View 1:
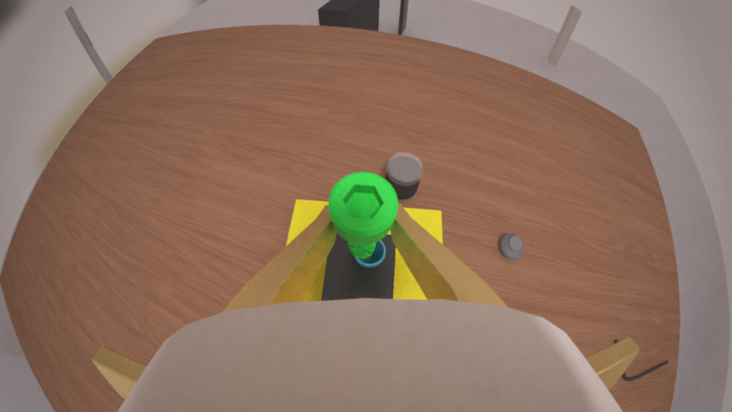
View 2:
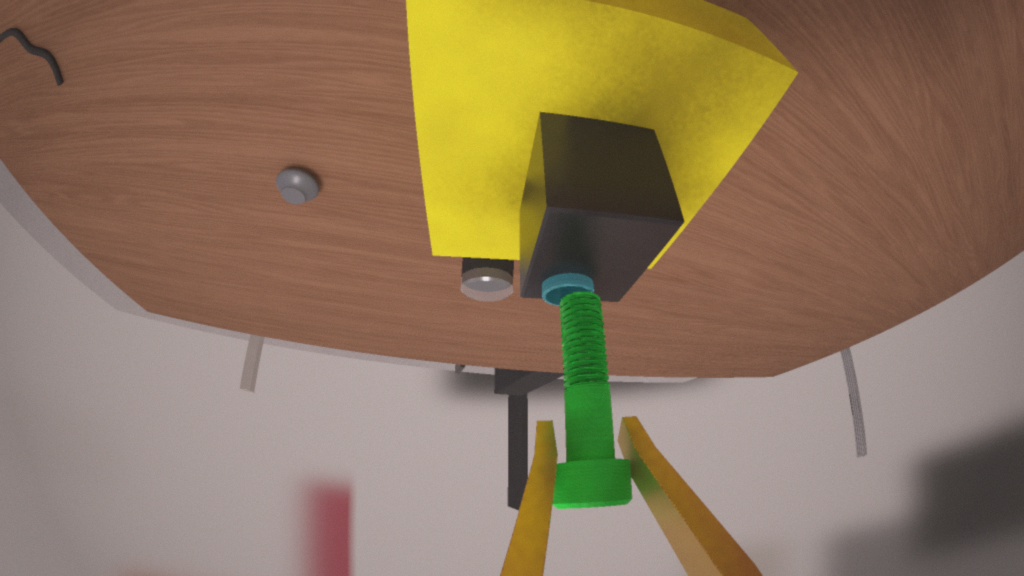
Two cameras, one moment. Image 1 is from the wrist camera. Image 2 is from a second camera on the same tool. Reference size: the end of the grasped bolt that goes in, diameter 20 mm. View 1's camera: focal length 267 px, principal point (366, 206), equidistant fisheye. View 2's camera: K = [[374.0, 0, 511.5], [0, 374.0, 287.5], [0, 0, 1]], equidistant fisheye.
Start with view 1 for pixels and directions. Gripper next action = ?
Tilt the grasped bolt's rear end 7 degrees away from the camera, pivoting on its tip. Move the grasped bolt 6 mm right and 3 mm towards the camera. Then push it straight in.
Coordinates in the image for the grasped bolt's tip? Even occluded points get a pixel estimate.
(362, 246)
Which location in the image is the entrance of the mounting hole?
(369, 250)
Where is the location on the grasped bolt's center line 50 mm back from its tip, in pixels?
(362, 228)
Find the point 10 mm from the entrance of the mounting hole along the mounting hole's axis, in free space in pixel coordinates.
(370, 246)
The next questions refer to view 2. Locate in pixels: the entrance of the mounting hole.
(568, 296)
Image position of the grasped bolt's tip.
(580, 301)
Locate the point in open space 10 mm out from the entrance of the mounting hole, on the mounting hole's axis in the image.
(569, 316)
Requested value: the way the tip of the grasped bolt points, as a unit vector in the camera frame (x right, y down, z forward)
[0.02, -0.84, 0.55]
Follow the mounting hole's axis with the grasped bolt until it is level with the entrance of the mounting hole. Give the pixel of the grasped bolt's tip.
(579, 298)
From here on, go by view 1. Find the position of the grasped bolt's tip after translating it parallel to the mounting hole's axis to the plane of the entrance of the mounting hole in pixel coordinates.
(362, 246)
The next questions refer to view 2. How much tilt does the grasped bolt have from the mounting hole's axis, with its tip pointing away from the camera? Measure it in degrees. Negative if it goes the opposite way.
7
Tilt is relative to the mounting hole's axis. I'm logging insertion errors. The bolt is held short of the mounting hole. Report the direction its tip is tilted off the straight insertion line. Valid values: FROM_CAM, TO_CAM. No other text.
FROM_CAM
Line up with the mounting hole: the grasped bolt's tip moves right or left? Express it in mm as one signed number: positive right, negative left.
-5
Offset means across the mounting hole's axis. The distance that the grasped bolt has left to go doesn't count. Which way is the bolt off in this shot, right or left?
It's off to the right.
